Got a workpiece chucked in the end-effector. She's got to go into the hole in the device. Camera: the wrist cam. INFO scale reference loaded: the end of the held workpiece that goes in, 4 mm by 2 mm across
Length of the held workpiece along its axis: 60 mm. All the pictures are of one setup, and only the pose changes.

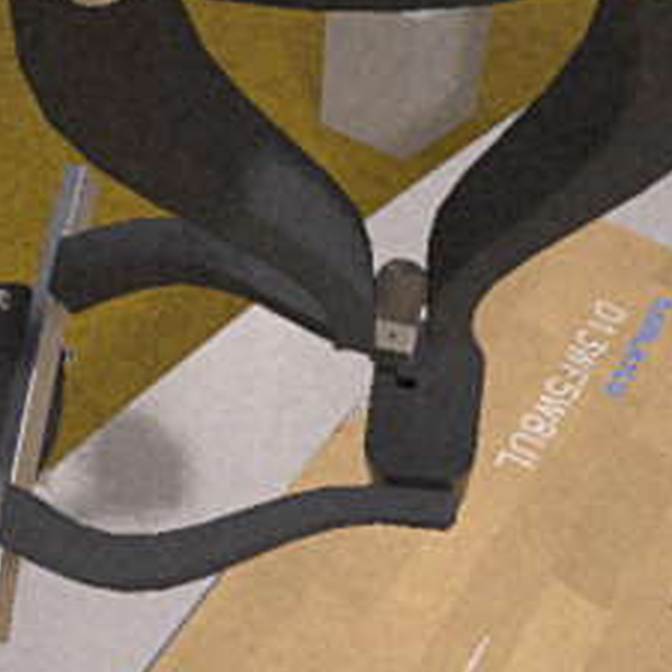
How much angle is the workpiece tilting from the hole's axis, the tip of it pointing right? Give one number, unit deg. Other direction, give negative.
-3
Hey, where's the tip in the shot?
(387, 370)
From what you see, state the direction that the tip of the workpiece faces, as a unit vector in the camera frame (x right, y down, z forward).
[-0.05, 0.07, 1.00]
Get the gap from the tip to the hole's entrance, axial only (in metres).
0.0122 m

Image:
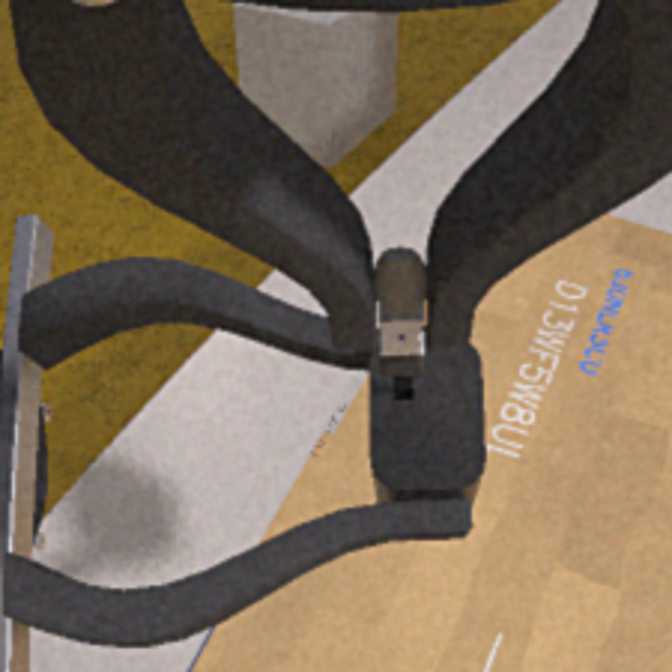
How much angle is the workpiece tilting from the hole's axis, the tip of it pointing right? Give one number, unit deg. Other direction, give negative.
0
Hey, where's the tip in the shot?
(402, 383)
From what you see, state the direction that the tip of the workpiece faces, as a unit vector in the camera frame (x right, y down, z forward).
[0.01, 0.15, 0.99]
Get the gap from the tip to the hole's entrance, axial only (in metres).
0.0068 m

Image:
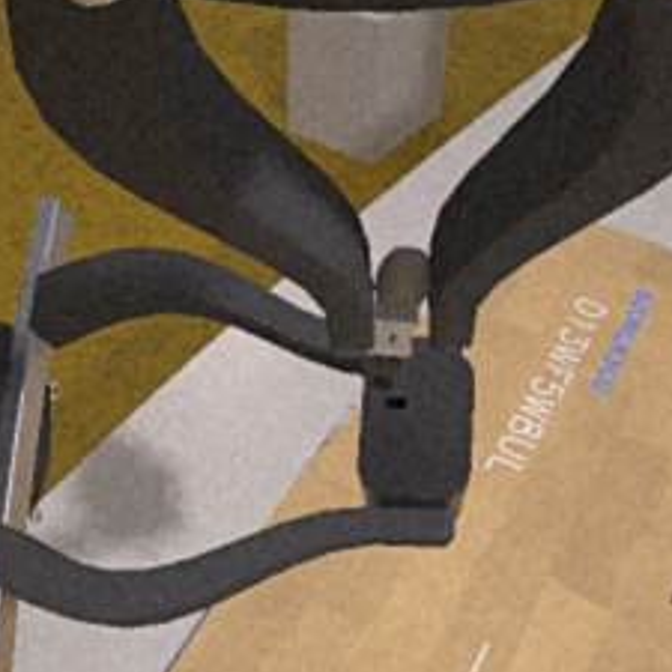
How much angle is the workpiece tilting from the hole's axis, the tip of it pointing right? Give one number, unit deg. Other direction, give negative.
-5
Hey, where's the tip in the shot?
(380, 385)
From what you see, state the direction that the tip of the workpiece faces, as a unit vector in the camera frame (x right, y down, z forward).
[-0.08, 0.15, 0.98]
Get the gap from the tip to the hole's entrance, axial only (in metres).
0.0117 m

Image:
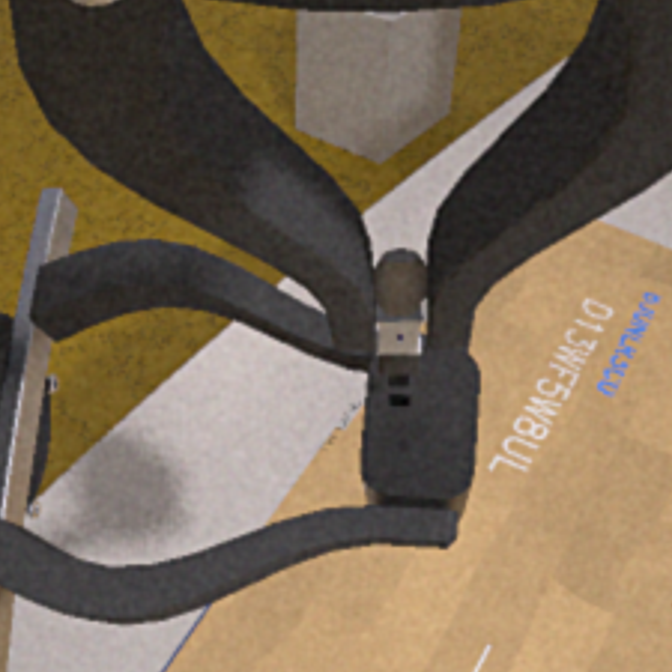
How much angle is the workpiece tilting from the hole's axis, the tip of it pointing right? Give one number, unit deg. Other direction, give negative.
-1
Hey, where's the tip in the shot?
(398, 382)
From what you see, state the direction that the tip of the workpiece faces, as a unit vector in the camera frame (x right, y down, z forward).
[0.00, 0.14, 0.99]
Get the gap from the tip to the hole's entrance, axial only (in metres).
0.0084 m

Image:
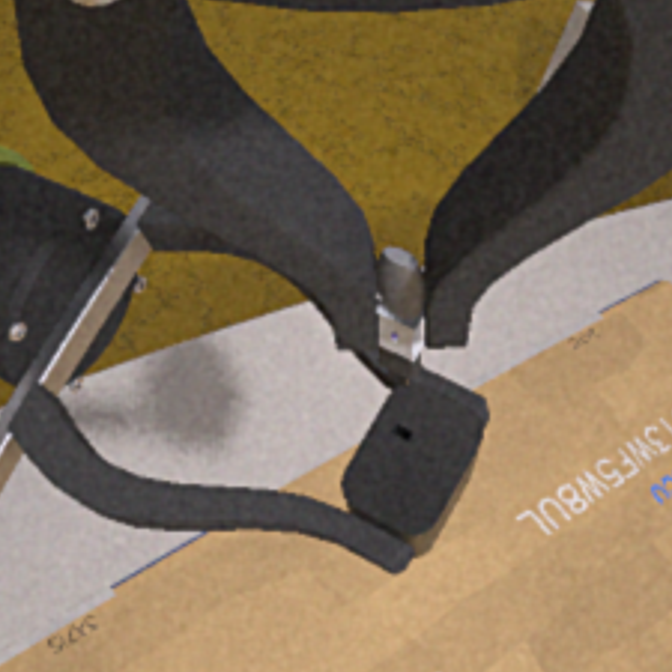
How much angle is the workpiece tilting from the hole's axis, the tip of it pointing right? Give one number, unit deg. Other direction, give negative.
0
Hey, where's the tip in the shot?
(399, 380)
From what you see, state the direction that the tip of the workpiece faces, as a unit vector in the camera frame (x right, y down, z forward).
[0.00, 0.13, 0.99]
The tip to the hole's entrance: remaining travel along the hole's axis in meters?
Hard to tell from nearly end-on: about 0.0200 to 0.0440 m. A look from the side would settle it.
